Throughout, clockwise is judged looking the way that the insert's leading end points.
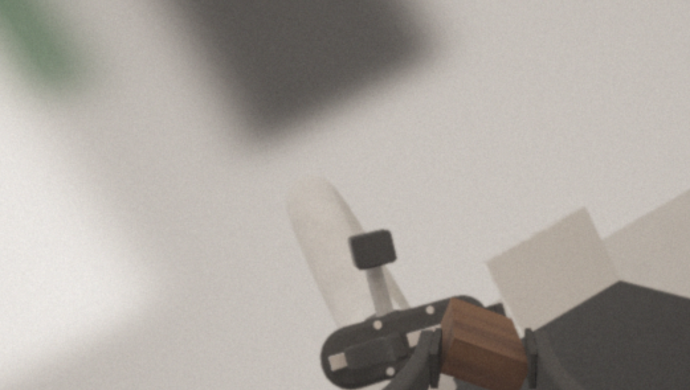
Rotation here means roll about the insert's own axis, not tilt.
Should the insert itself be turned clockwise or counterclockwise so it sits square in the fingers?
Counterclockwise

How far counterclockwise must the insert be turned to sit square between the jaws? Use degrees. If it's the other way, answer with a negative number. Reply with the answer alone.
22
